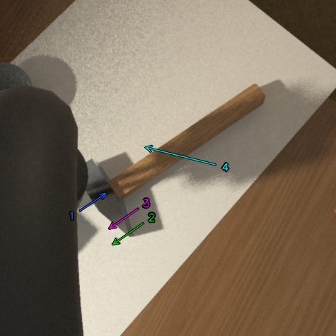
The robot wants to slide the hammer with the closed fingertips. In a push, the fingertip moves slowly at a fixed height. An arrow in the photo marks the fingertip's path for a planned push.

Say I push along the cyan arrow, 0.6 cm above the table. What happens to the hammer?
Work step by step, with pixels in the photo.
The push goes from (215, 164) to (145, 147).
In the photo, it goes mostly left.
The center of mass is at (114, 187).
The push's line passes above the center of mass.
Pushing left, above the center of mass, turns it counterclockwise.
Answer: It slides, and turns counterclockwise by about 30° (seen from above).
